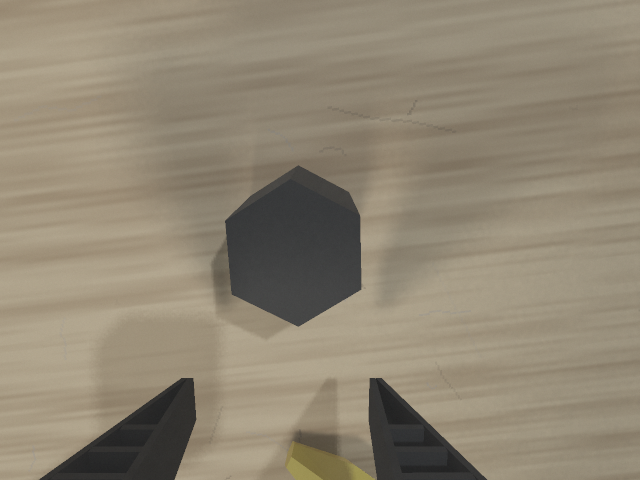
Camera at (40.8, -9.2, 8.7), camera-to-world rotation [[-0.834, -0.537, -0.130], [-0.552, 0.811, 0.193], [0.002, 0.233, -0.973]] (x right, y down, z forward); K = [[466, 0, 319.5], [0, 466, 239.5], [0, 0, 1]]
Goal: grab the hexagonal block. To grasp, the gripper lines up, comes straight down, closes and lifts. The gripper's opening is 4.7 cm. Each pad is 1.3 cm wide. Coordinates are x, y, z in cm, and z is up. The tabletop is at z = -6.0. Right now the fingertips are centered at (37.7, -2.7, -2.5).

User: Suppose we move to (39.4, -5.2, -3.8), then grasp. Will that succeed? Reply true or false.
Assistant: true
